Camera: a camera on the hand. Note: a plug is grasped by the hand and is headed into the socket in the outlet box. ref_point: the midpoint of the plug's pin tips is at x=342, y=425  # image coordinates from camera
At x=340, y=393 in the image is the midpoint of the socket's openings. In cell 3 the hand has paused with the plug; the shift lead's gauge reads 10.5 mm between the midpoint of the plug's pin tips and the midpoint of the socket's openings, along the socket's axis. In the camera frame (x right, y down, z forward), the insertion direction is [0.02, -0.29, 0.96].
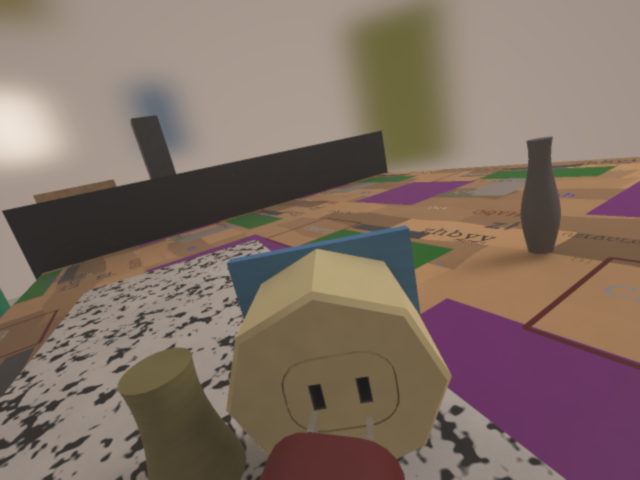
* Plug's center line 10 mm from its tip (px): x=338, y=458
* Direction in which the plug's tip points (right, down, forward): [0.15, -0.12, 0.98]
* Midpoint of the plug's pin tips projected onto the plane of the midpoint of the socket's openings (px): x=340, y=392
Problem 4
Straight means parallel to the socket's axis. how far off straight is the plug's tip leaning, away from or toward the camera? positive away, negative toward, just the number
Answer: +11°
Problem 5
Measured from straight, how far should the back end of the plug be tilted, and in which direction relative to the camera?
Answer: 11°, away from the camera
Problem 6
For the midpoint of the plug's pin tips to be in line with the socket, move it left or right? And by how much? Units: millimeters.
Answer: 0 mm
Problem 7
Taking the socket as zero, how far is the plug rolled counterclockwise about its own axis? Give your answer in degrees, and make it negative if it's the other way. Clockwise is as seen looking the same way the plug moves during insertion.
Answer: -12
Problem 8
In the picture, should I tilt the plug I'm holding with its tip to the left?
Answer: Yes
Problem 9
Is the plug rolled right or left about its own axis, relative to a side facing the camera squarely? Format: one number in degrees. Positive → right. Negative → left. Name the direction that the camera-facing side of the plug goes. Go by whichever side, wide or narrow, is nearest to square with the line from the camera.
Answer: -5
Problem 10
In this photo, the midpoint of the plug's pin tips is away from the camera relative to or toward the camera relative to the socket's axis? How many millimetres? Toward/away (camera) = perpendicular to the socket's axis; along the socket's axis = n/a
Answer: 0 mm
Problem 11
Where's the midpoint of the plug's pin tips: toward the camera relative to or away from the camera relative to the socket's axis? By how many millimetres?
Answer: 0 mm
